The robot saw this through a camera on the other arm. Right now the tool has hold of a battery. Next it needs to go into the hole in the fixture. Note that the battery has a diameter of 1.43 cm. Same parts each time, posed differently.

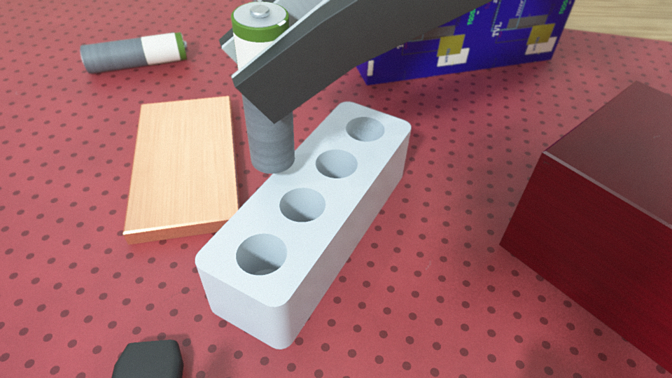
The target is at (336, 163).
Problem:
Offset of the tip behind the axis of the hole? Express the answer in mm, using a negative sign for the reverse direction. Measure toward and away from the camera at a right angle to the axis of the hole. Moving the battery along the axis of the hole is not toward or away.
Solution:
-4.3
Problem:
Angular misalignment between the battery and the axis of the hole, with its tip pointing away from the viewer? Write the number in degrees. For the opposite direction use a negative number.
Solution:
1
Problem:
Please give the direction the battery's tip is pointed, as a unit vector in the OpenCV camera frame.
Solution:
[-0.04, 0.67, 0.74]

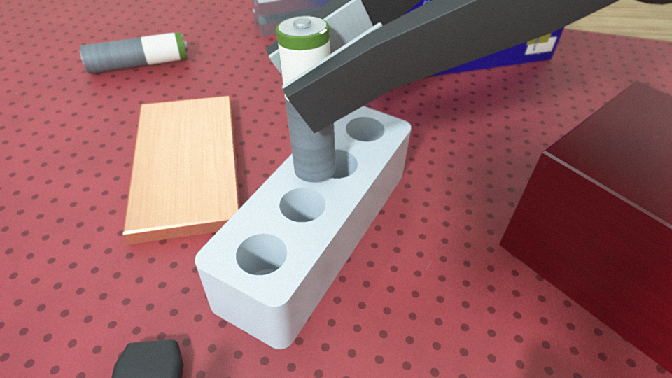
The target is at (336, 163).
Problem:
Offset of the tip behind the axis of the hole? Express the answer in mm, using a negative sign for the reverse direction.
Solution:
-4.0
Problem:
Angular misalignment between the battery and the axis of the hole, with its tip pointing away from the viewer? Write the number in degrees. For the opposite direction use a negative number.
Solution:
-5
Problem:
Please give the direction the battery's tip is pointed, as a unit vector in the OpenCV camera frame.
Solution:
[0.04, 0.75, 0.67]

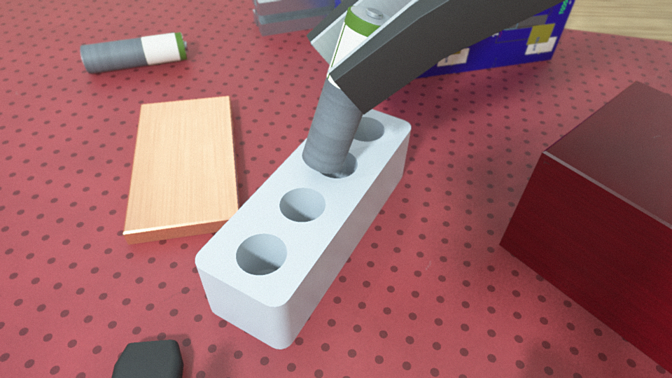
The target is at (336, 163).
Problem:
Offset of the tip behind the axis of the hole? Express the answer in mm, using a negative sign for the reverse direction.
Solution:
-4.0
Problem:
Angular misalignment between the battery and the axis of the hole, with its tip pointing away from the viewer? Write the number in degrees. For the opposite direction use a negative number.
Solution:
-8
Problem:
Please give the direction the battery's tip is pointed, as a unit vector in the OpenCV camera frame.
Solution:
[-0.30, 0.75, 0.59]

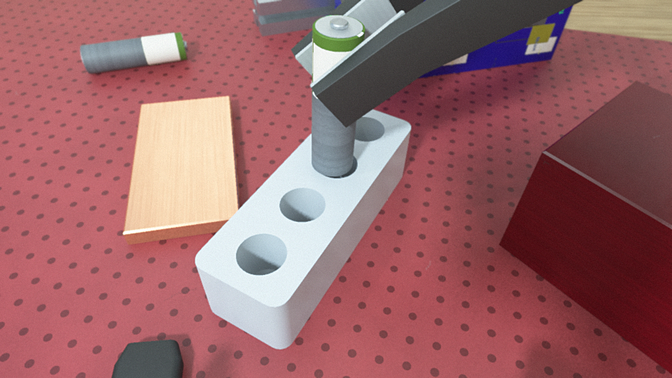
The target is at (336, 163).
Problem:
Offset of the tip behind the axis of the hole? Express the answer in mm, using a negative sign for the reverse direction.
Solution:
-0.5
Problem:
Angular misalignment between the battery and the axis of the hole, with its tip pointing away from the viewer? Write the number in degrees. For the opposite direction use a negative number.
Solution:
-1
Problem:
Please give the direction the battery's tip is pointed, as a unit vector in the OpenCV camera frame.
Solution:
[-0.04, 0.70, 0.72]

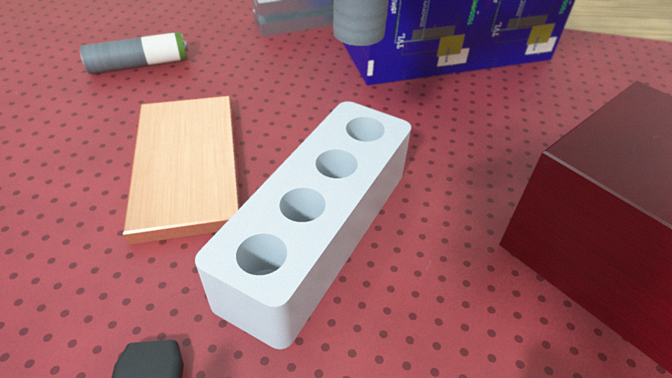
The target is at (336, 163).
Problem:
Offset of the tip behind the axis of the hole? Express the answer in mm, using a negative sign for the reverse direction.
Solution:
2.6
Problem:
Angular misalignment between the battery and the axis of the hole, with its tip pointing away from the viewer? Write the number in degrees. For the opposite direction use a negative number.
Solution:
0
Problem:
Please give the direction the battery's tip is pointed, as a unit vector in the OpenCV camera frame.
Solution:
[-0.03, 0.69, 0.72]

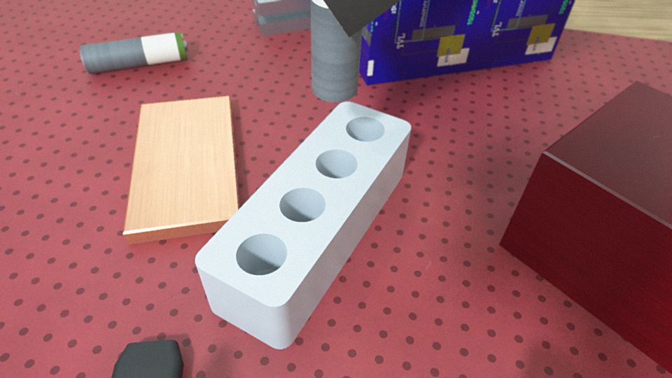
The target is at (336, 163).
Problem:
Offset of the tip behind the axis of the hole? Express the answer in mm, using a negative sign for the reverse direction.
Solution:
4.5
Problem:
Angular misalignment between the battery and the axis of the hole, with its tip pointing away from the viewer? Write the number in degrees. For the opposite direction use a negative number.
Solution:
2
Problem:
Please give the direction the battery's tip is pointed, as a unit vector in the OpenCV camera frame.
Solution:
[-0.03, 0.66, 0.75]

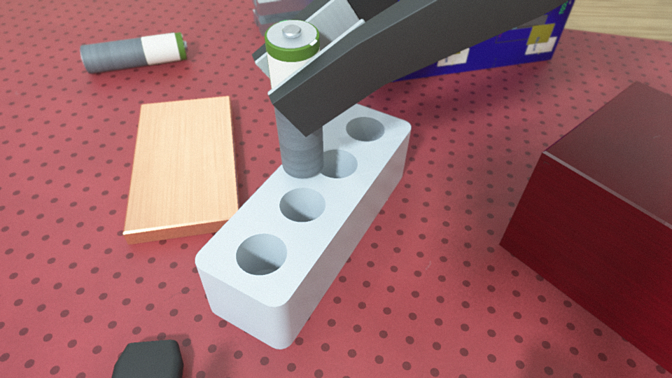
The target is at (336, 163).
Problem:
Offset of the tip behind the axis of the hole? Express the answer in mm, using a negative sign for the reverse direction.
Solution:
-1.6
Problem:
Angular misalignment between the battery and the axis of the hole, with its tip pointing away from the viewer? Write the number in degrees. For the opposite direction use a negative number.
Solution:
4
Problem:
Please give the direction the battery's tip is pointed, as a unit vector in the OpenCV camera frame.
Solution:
[0.00, 0.63, 0.78]

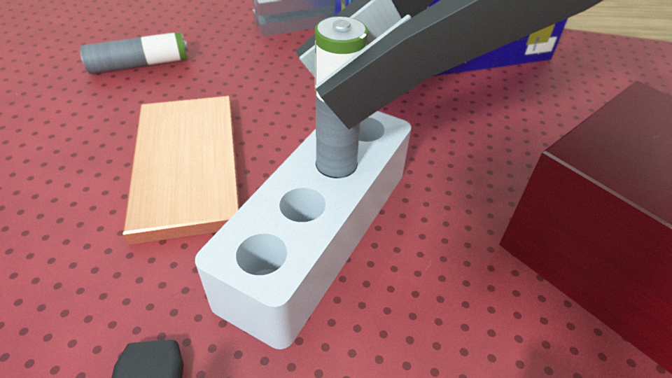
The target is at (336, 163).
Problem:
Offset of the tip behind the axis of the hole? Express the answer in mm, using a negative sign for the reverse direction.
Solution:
0.0
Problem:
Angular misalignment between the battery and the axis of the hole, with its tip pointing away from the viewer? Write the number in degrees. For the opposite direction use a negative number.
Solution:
0
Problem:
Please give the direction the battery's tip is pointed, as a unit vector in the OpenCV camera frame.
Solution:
[-0.03, 0.69, 0.72]
